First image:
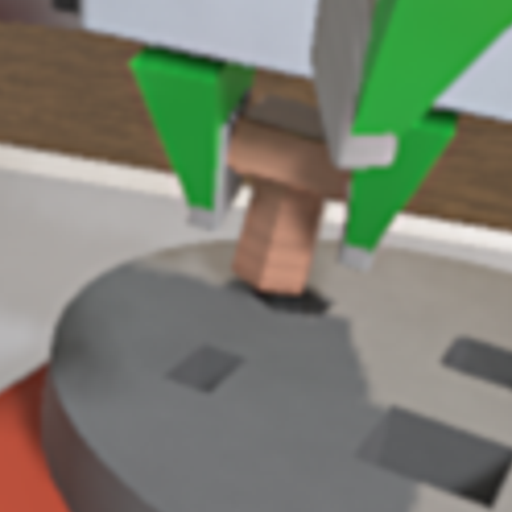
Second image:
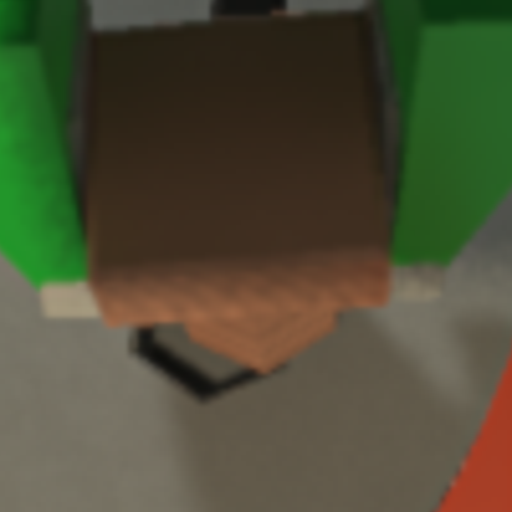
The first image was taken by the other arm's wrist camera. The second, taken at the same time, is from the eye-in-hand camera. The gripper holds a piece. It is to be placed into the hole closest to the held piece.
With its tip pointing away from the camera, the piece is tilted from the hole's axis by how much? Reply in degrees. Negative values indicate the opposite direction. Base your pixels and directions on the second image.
-0.6
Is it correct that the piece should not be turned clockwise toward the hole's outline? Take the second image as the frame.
No
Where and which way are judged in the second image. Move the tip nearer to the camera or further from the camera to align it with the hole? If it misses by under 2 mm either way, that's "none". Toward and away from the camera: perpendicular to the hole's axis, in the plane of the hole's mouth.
none
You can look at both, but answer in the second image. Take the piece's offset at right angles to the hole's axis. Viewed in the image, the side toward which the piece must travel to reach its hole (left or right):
Left
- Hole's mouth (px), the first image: x=291, y=296
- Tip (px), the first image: x=269, y=276
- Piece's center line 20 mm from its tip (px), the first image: x=289, y=199
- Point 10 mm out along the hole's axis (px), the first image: x=299, y=258
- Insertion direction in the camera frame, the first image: [-0.15, 0.94, 0.31]
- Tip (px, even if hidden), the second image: x=260, y=298
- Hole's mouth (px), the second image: x=211, y=317
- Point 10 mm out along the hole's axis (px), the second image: x=208, y=285
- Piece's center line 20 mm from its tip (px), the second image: x=247, y=225
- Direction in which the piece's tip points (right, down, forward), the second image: [0.04, 0.39, 0.92]
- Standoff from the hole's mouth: 3.9 mm
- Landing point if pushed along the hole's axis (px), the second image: x=261, y=310
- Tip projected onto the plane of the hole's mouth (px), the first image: x=266, y=291
